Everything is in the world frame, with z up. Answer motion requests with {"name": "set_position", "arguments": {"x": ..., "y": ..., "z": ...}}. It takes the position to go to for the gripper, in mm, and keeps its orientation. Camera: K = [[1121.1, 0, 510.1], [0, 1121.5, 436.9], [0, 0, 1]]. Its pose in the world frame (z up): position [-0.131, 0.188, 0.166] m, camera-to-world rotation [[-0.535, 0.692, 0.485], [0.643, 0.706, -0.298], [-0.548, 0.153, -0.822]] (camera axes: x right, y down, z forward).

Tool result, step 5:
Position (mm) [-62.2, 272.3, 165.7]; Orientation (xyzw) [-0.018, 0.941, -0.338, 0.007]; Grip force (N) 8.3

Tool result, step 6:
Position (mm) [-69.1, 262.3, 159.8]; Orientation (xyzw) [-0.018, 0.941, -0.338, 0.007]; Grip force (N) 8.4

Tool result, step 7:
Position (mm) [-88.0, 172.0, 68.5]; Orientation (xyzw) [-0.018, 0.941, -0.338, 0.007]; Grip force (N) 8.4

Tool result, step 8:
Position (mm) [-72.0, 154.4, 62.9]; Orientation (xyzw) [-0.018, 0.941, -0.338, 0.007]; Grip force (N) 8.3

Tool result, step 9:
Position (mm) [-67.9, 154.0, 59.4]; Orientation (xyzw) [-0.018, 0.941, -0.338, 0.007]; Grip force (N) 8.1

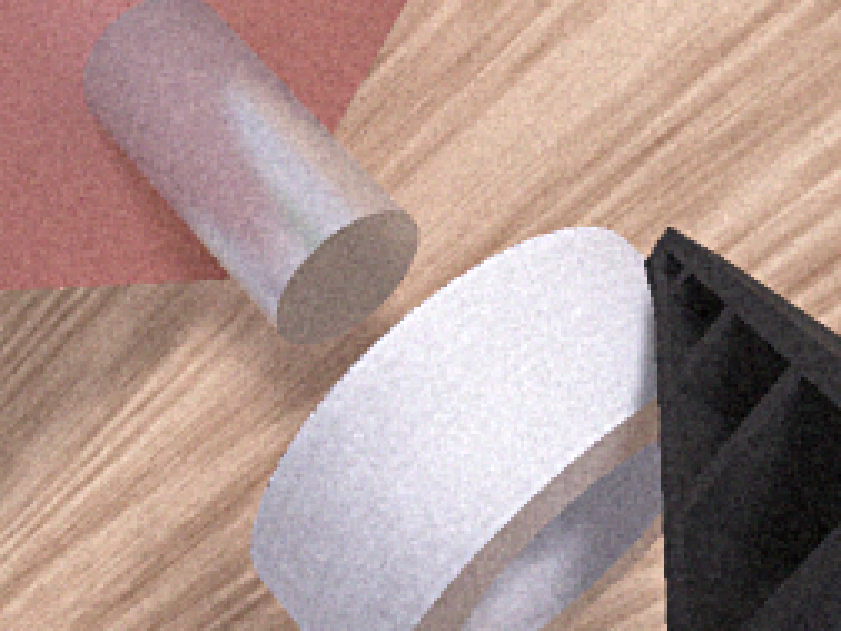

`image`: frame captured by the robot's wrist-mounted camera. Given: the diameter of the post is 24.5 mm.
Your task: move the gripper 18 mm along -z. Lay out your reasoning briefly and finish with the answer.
Now at [-67.9, 154.0, 59.4]
Move by [0.0, 0.0, -18.0]
x: -67.9 + 0.0 = -67.9
y: 154.0 + 0.0 = 154.0
z: 59.4 - 18.0 = 41.4
Answer: {"name": "set_position", "arguments": {"x": -67.9, "y": 154.0, "z": 41.4}}

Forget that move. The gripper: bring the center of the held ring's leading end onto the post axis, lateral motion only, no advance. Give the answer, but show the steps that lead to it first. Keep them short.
Now at [-67.9, 154.0, 59.4]
Move by [8.8, 0.0, -18.0]
x: -67.9 + 8.8 = -59.1
y: 154.0 + 0.0 = 154.0
z: 59.4 - 18.0 = 41.4
Answer: {"name": "set_position", "arguments": {"x": -59.1, "y": 154.0, "z": 41.4}}

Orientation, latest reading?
[-0.018, 0.941, -0.338, 0.007]
